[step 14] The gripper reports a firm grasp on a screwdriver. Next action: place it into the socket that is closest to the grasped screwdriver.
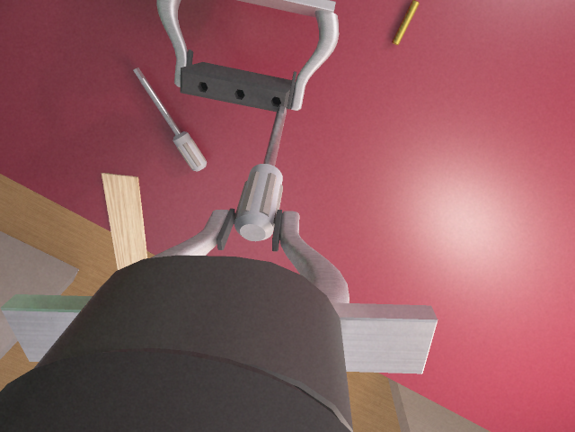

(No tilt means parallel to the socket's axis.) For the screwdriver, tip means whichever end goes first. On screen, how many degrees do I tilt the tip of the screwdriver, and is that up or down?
17°, down

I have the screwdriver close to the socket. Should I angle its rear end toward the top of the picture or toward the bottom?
Top

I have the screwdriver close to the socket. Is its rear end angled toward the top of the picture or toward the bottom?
Bottom

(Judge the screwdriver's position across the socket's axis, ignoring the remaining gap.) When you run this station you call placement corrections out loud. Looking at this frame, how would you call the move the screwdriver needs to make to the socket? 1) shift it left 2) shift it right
1

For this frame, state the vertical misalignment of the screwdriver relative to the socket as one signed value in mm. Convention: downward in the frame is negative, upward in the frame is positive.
-5 mm

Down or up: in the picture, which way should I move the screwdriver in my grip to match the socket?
up

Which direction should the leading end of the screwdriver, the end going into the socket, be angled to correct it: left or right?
left
